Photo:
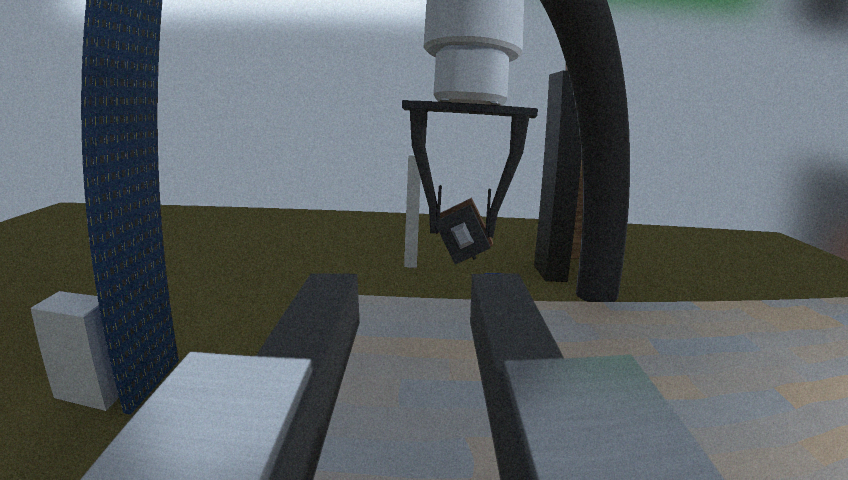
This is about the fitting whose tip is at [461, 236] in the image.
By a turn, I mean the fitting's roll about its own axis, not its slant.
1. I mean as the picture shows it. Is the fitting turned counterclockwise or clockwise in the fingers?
Counterclockwise
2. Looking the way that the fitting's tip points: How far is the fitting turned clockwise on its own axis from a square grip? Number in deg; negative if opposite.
+30
